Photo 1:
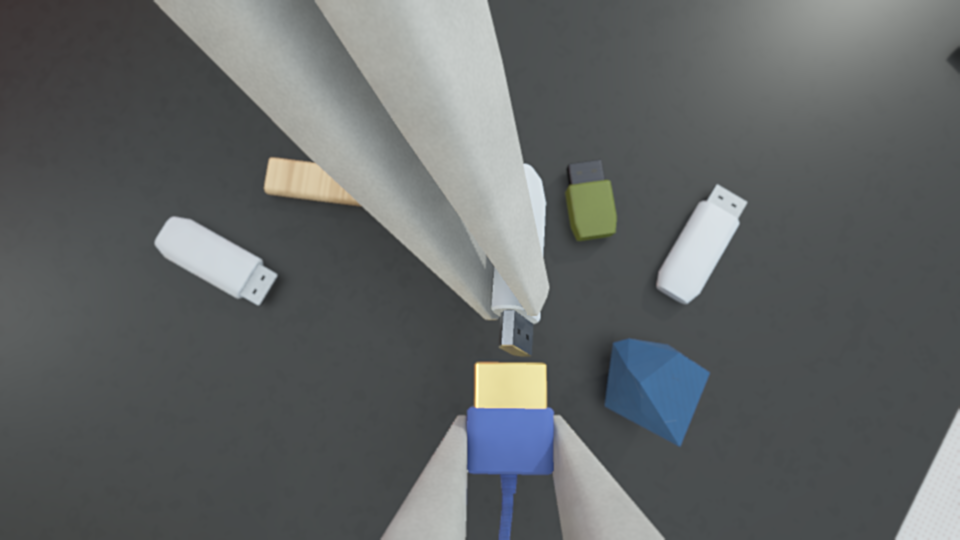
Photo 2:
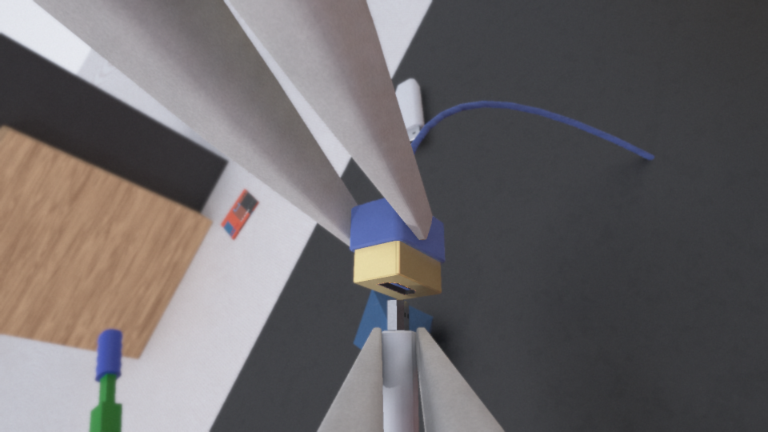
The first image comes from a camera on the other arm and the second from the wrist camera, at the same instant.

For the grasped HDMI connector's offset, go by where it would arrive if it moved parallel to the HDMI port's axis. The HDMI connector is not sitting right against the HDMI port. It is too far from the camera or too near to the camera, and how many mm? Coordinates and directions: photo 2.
Too far from the camera, by 2.2 mm.
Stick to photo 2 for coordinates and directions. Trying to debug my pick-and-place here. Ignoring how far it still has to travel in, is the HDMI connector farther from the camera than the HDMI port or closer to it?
Farther
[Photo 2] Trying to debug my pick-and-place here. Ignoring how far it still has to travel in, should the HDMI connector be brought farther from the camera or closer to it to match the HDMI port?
Closer
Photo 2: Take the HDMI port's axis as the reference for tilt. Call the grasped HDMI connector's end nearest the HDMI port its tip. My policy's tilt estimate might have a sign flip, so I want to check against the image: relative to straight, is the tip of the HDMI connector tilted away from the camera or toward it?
The tip is tilted toward the camera.
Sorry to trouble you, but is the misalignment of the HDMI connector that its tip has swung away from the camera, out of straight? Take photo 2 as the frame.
No
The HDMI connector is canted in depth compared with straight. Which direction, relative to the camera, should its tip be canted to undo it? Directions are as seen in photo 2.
Away from the camera
